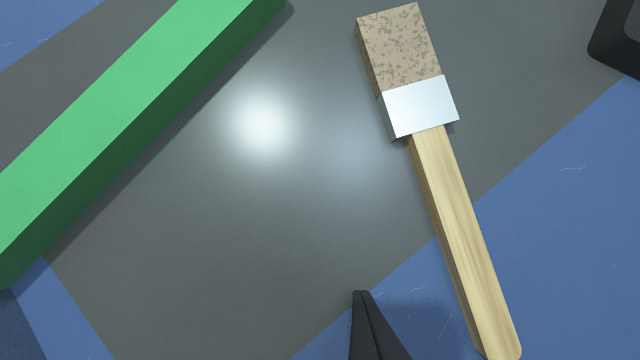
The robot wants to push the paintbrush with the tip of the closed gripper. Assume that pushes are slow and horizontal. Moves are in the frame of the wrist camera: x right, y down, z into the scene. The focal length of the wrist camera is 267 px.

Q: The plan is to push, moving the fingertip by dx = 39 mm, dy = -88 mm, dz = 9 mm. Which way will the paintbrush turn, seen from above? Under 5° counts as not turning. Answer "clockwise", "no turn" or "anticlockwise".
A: no turn

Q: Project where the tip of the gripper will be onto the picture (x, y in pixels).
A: (427, 129)
